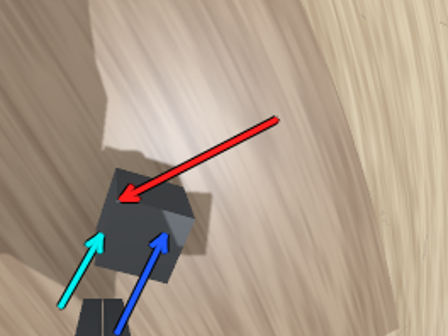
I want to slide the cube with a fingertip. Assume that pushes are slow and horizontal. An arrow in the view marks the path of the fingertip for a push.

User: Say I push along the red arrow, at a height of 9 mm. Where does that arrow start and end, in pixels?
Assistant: From (275, 120) to (122, 199)

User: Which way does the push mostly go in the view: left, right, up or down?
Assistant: left

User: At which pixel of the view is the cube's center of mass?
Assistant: (141, 224)

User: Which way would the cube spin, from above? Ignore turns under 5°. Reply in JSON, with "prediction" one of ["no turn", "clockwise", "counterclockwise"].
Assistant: {"prediction": "counterclockwise"}
